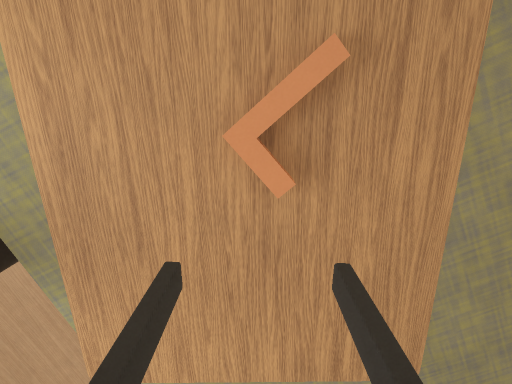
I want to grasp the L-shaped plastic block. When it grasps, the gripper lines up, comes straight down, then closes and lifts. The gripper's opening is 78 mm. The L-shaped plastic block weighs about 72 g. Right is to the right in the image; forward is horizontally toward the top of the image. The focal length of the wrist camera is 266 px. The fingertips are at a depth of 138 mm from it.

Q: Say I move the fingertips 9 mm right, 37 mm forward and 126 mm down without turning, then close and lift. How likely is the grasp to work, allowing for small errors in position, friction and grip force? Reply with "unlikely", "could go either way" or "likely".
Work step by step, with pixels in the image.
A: Open fingertips: (225, 161) and (309, 162)
Their height above the table: 4 mm
Way in: clear.
The fingers overlap it by 19 mm from their tips.
Width at the pads: 36 mm
Once gripped, the pads press on it head-on.
Weight: about 72 g
Center of mass: (277, 120), 39 mm horizontally from the middle of where it's gripped
The pads can hold that.
Answer: likely
